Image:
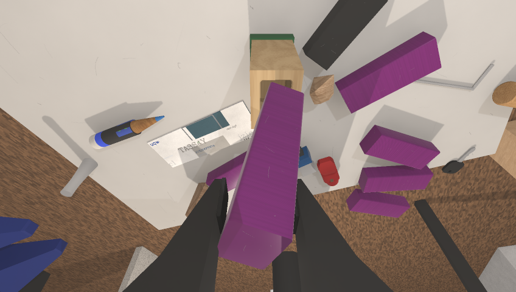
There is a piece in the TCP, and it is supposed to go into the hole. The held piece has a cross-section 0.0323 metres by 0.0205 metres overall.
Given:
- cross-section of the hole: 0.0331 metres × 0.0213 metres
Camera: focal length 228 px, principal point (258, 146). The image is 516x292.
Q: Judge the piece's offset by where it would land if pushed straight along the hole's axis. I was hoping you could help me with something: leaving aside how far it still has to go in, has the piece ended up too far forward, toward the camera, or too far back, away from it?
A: forward

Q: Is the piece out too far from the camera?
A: No

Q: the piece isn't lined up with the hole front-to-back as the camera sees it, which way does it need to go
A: back, away from the camera

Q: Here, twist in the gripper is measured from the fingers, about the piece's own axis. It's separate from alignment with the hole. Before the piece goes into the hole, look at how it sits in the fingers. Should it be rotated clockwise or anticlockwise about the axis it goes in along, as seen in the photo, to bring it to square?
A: It should be rotated anticlockwise.

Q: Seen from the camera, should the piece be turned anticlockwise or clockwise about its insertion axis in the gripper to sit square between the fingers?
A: Anticlockwise

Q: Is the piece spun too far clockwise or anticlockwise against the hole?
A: clockwise

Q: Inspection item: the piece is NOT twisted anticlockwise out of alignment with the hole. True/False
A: True

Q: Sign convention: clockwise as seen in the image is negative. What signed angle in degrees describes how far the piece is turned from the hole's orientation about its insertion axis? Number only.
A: -16

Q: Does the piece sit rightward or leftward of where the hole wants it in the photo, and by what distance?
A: Rightward, 2 mm

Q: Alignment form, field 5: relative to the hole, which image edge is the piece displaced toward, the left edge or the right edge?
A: Right edge

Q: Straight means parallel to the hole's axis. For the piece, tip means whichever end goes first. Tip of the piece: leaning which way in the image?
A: Right

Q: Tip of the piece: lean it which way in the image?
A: Left
